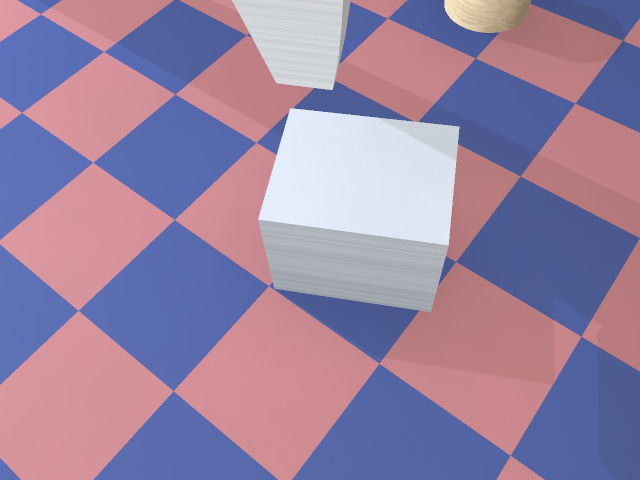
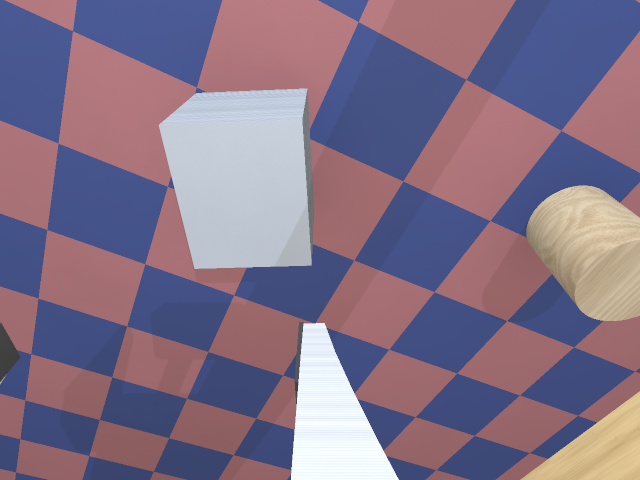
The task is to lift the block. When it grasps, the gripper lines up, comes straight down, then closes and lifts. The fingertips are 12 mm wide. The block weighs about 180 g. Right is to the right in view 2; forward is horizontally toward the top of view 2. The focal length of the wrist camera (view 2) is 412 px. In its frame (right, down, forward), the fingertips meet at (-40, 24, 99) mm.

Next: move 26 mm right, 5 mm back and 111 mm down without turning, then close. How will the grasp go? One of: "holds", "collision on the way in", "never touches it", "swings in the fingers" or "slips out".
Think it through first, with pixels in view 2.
Open fingertips: (221, 177) and (367, 176)
Their height above the table: 28 mm
Way in: a finger hits the block at (203, 189).
Answer: collision on the way in

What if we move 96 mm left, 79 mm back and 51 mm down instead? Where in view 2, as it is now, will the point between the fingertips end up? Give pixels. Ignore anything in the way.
(19, 380)
